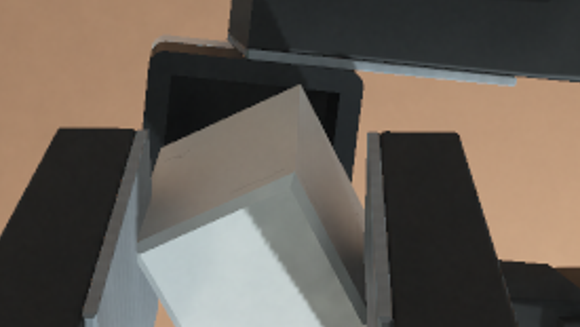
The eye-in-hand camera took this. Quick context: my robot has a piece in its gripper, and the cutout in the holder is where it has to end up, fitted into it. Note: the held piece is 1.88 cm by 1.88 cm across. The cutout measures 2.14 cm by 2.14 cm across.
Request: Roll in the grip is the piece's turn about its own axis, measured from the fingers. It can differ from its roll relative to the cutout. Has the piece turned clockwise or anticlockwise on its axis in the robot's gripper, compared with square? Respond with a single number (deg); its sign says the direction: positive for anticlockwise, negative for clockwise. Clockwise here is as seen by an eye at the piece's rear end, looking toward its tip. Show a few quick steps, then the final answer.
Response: Across its tip, its midline runs from (204, 206) to (327, 151)
Square in the fingers, that would run from (196, 178) to (334, 179)
So it's rolled about 26° anticlockwise
=> 26

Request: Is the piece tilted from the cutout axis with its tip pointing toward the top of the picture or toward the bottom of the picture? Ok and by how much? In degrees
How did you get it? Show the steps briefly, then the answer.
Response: Tip at (265, 178)
20 mm back along its center line: (257, 248)
If it were straight, that would be at (277, 214)
The difference has a component of 34.2 px toward the bottom of the picture
At about 9.01 px/mm, that's 34.2 / 9.01 = 3.8 mm
Its rear end leans asin(3.8 / 20) = 11° that way, so its tip points toward the top of the picture
=> Up, 11 deg

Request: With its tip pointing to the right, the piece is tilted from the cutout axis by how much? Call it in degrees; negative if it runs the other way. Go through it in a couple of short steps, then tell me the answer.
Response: Tip at (265, 178)
20 mm back along its center line: (257, 248)
If it were straight, that would be at (277, 214)
The difference has a component of 20.6 px to the left
At about 9.23 px/mm, that's 20.6 / 9.23 = 2.2 mm
Its rear end leans asin(2.2 / 20) = 6° that way, so its tip points to the right
=> 6

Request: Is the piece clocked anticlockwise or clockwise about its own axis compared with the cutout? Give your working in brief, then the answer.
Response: Across its tip, its midline runs from (204, 206) to (327, 151)
Matched to the cutout, that would run from (197, 170) to (333, 187)
So it's rolled about 33° anticlockwise
=> Anticlockwise

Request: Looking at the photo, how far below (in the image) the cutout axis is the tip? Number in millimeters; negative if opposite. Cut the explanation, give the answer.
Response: 0.4
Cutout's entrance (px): (246, 167)
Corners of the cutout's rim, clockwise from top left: (171, 74), (340, 92), (320, 256), (154, 241)
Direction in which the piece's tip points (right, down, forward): [0.01, -0.36, 0.93]

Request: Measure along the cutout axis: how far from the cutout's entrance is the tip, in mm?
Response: Unclear when looking along the axis: probably 0 to 13 mm. A look from the side would help.
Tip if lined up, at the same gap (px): (249, 176)
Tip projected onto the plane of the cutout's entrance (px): (262, 169)
